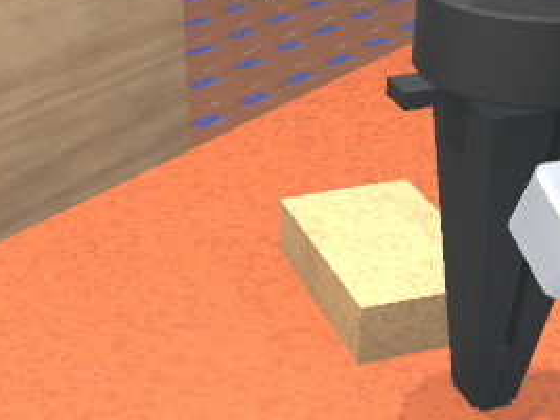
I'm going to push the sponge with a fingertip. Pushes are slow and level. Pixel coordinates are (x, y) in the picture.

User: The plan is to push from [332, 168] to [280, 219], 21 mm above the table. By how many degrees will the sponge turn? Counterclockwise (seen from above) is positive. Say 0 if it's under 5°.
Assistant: 20
